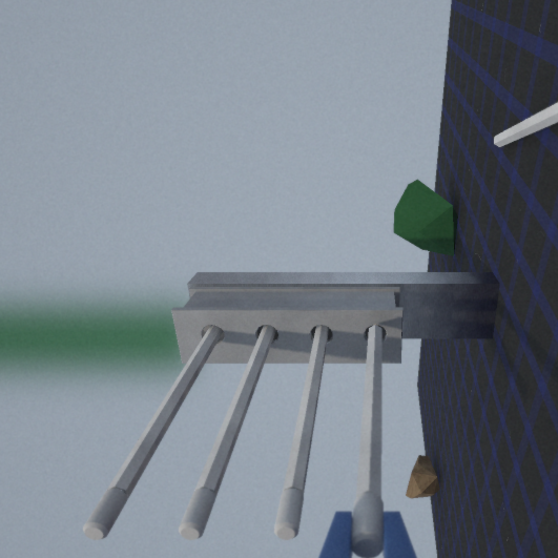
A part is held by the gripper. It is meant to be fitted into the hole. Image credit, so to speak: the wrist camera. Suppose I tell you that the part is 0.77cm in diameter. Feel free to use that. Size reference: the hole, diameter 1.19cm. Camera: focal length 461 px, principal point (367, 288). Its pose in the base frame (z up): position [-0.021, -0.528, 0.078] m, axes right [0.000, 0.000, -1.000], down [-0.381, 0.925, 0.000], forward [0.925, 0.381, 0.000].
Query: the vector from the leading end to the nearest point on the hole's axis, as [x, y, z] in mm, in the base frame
[0.3, 7.3, -0.1]
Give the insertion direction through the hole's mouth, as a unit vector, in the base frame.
[1.00, -0.04, 0.00]
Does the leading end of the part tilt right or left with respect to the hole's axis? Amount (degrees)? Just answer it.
1° right
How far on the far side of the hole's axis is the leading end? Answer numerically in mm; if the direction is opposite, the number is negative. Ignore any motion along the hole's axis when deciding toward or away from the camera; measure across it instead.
-7.3
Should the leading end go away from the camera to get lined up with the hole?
yes
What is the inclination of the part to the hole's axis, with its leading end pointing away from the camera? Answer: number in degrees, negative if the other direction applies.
9
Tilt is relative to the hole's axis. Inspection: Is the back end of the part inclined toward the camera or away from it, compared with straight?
The back end is inclined 9° toward the camera.
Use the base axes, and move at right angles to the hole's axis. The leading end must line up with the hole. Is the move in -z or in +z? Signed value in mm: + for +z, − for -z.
-0.1
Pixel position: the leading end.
(375, 324)
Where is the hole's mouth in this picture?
(375, 334)
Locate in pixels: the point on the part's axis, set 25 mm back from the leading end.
(374, 342)
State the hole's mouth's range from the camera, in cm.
25.4 cm
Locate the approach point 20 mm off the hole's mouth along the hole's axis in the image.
(376, 354)
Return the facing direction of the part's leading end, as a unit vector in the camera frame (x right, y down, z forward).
[0.03, -0.27, 0.96]
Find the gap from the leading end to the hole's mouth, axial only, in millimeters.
1.5
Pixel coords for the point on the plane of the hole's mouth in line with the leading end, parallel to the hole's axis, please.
(375, 323)
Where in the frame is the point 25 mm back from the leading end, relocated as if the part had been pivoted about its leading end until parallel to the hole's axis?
(376, 349)
